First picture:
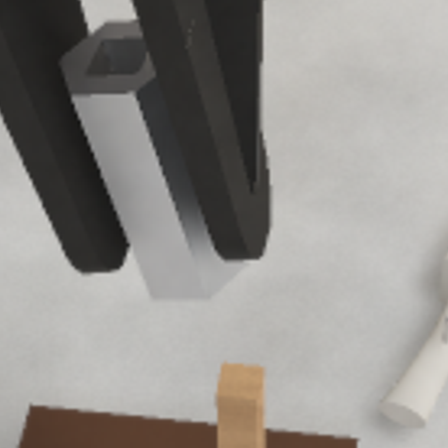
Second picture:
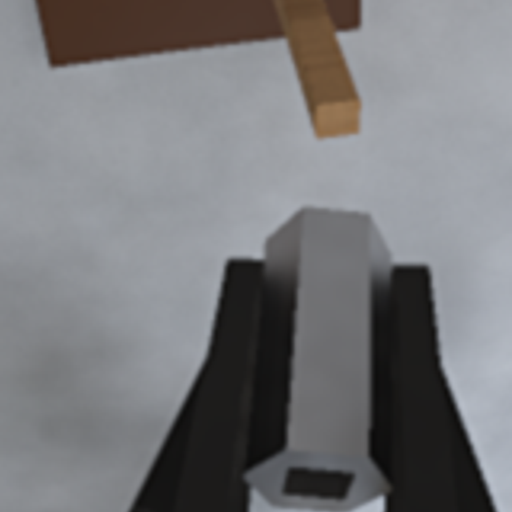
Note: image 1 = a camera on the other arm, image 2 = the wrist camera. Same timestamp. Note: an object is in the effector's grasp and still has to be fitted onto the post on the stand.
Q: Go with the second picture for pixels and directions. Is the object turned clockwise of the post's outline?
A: Yes.
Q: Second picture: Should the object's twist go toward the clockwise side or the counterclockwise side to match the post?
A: counterclockwise
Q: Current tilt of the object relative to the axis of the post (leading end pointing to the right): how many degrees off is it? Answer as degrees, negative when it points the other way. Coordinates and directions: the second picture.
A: +13
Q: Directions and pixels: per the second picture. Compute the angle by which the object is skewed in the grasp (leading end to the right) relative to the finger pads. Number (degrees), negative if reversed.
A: 0
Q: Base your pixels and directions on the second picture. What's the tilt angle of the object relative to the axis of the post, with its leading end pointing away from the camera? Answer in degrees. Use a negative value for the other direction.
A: +4
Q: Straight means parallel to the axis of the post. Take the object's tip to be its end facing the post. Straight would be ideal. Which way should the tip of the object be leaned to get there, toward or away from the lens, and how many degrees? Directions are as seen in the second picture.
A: Toward the lens, 4°
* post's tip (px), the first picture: (240, 380)
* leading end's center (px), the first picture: (194, 265)
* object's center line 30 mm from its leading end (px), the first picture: (125, 71)
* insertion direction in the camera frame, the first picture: [0.00, 0.56, 0.83]
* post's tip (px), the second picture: (338, 119)
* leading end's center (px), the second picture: (328, 245)
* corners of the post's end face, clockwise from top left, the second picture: (316, 105), (361, 99), (359, 133), (315, 139)
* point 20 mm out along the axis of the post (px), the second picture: (373, 226)
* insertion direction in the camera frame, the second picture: [-0.15, -0.69, 0.71]
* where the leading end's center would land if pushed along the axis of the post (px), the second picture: (295, 125)
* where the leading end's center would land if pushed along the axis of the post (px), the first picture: (199, 376)
